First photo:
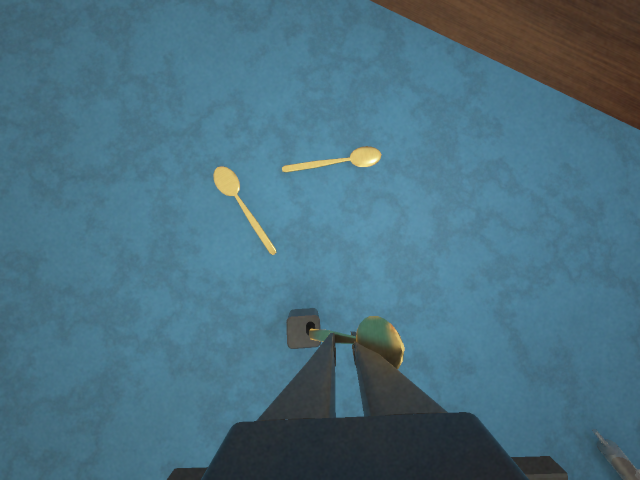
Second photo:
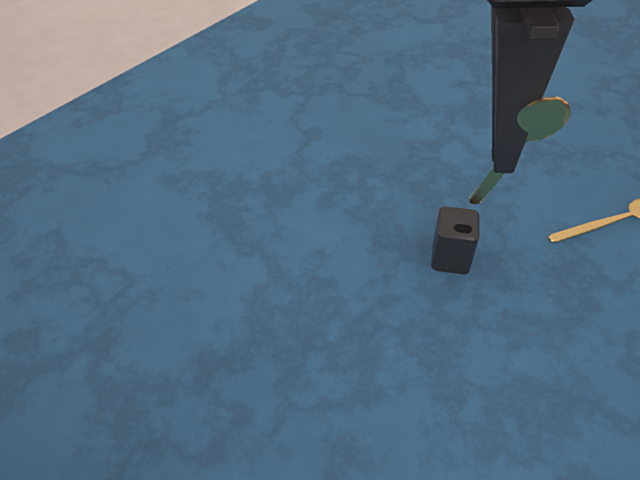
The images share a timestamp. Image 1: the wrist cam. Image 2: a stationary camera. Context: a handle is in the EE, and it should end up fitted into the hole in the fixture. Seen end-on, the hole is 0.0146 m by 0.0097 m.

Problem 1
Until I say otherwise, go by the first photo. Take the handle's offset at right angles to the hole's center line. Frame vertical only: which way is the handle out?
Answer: Toward the top
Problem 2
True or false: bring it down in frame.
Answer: True
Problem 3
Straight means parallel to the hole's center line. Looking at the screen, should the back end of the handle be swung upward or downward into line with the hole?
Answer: downward
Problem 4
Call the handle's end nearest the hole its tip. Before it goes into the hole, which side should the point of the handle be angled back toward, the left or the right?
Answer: It should be angled back toward the right.
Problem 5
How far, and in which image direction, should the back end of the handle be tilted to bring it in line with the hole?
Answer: 18° to the left
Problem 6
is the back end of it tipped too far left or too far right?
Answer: right
